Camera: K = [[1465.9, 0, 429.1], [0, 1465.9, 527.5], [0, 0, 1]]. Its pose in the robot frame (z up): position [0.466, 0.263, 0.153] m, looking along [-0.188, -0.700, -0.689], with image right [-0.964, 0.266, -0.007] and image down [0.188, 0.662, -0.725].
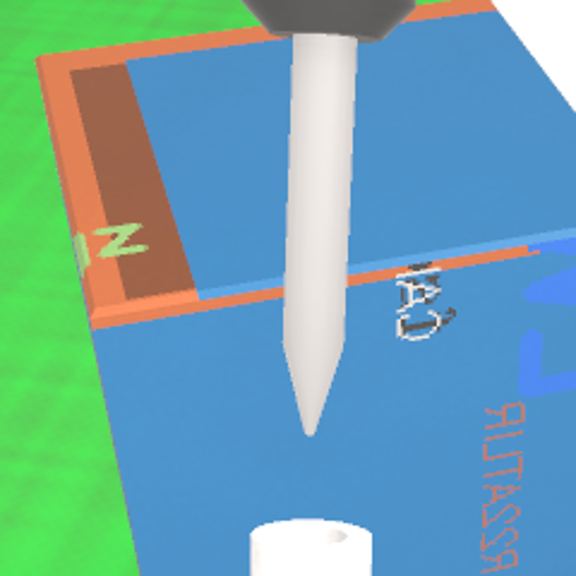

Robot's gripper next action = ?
Shift the gripped tool 1.2 mm closer to the camera. Then slide it straight in.
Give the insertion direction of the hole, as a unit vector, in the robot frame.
[0.17, 0.44, -0.88]
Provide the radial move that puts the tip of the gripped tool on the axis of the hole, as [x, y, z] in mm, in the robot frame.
[-0.1, 1.1, 0.5]
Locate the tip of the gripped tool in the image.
(309, 434)
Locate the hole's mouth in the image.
(311, 535)
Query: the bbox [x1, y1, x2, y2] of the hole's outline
[276, 525, 347, 545]
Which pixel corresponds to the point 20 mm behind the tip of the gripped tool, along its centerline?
(322, 113)
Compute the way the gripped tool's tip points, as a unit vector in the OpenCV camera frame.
[-0.06, 0.97, 0.24]
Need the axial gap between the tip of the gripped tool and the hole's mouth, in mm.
6.4 mm
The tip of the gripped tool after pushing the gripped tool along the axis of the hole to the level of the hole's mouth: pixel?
(307, 530)
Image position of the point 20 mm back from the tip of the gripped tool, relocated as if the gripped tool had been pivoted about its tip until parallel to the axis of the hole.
(316, 113)
